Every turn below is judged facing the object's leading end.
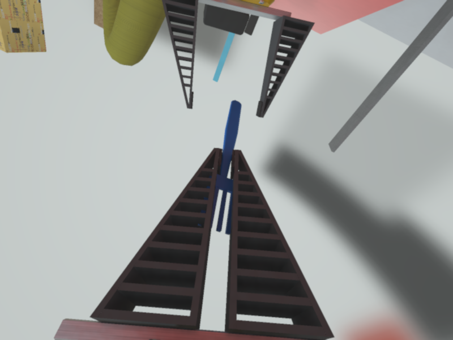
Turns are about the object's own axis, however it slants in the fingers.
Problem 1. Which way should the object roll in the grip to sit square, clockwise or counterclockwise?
Clockwise

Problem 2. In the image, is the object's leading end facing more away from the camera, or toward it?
Away
